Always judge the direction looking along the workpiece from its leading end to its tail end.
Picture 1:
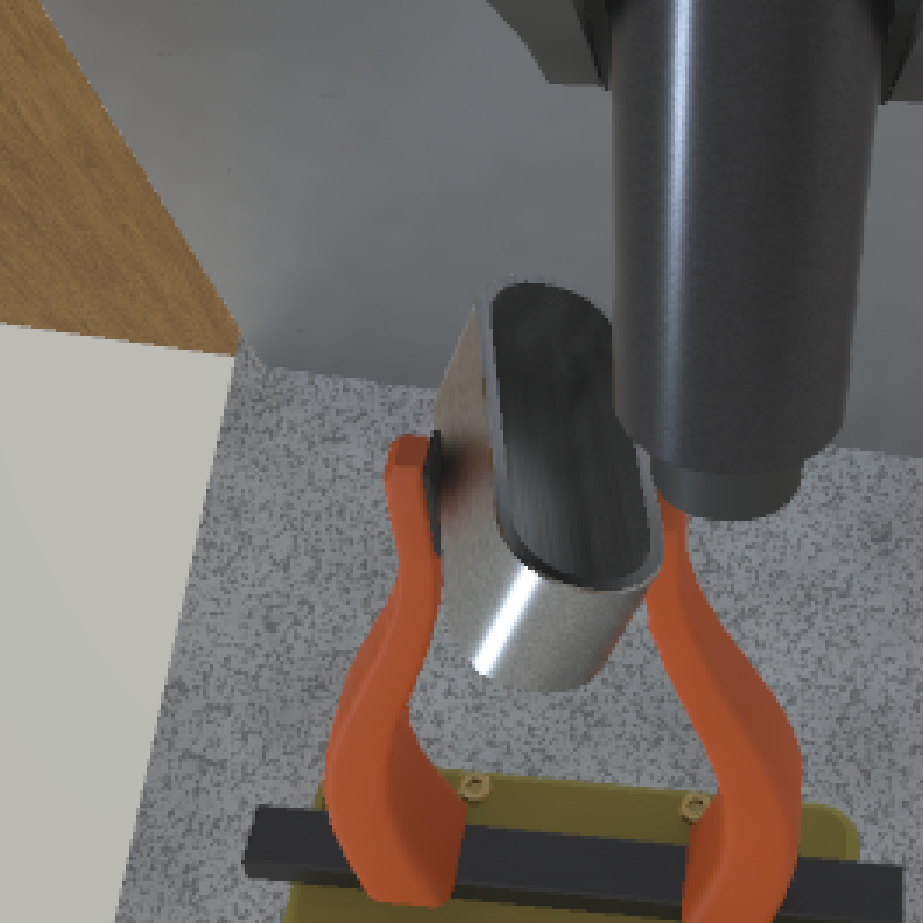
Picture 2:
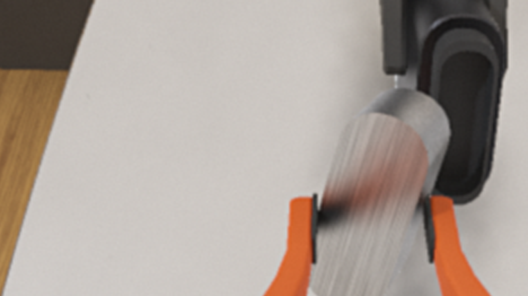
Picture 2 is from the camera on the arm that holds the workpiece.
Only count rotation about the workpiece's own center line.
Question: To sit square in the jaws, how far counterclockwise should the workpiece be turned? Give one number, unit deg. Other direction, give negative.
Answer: -15
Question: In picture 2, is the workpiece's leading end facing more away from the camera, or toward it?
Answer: Away
